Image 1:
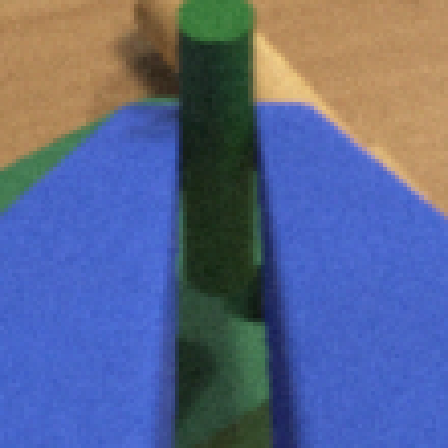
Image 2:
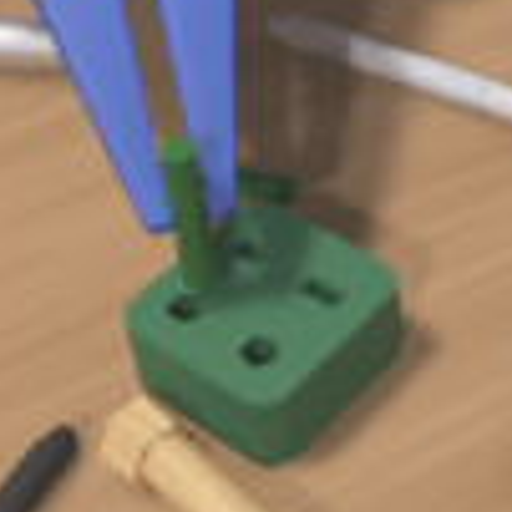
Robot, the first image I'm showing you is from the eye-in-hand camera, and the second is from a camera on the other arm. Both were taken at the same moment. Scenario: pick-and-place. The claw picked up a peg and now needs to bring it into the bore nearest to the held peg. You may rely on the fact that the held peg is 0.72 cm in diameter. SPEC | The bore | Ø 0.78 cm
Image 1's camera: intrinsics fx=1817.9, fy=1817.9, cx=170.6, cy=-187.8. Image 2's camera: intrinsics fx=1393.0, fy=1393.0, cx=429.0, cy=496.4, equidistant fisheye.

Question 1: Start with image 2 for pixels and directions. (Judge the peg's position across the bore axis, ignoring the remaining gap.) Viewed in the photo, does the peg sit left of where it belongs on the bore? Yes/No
No
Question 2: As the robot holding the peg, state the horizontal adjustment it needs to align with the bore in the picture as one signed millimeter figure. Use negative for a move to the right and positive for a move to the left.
+4 mm
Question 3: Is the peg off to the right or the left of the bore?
It's off to the right.
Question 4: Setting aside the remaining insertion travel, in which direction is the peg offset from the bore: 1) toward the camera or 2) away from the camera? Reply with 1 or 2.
2
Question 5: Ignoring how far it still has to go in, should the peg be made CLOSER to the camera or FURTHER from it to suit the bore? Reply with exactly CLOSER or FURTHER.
CLOSER
